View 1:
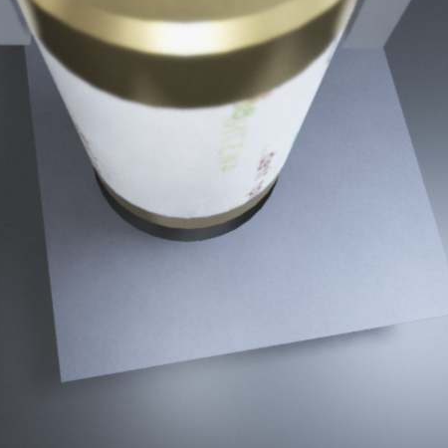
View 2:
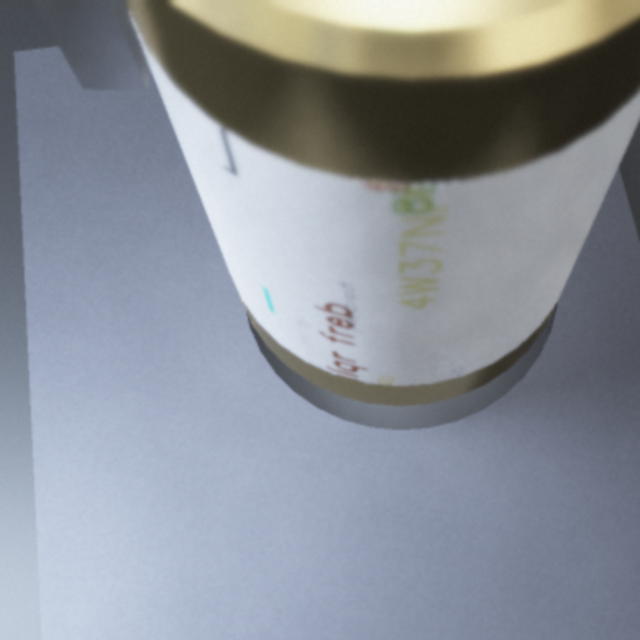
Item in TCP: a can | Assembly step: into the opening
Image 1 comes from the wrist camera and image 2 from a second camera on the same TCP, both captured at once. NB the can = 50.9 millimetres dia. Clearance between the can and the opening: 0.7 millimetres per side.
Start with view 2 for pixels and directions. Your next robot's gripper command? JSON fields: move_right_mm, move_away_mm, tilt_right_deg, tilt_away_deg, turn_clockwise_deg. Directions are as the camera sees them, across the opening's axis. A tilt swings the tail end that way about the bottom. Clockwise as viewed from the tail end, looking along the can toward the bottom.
{"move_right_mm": 0.4, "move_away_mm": 0.0, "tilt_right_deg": 0, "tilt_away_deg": 0, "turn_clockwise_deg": 0}
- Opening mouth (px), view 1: (186, 150)
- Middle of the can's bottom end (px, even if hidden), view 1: (188, 137)
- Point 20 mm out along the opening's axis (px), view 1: (186, 112)
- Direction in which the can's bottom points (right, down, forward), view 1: [0.01, 0.22, 0.97]
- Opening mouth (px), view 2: (401, 280)
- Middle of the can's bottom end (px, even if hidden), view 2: (399, 257)
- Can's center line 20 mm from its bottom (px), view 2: (401, 181)
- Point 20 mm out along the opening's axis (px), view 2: (403, 212)
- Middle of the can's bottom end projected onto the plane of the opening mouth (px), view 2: (398, 280)
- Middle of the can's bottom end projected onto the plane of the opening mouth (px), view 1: (188, 150)
